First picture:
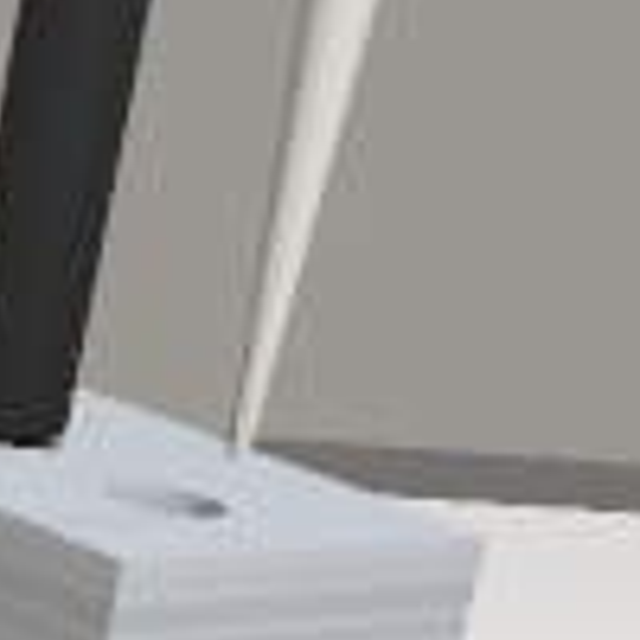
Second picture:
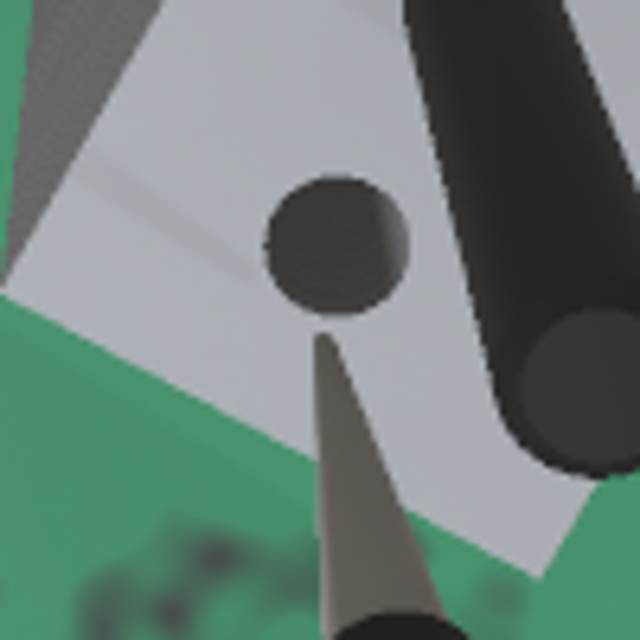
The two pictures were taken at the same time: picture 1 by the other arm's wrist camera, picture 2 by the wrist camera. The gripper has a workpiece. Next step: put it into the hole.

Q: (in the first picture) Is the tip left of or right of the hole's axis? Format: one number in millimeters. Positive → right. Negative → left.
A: 3.7

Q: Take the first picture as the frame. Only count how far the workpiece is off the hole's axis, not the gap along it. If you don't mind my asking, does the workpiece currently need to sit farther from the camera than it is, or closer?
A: farther

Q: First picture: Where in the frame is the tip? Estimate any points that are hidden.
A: (236, 459)

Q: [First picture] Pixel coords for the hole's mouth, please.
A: (164, 499)

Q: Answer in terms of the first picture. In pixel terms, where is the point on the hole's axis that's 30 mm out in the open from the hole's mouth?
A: (268, 2)

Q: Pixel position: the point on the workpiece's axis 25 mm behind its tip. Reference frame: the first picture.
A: (329, 39)

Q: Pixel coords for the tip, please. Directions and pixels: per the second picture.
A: (323, 344)

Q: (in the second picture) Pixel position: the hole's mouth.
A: (337, 246)

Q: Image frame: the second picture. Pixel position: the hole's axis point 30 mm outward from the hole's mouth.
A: (367, 452)

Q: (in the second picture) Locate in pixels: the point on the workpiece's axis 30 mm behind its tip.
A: (371, 568)

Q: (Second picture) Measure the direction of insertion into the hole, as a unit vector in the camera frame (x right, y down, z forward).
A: [0.01, -0.15, 0.99]

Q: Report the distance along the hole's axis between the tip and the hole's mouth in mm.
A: 3.6 mm

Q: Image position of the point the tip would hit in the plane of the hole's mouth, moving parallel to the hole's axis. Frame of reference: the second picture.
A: (321, 321)

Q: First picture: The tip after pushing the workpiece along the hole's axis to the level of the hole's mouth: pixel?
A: (224, 516)
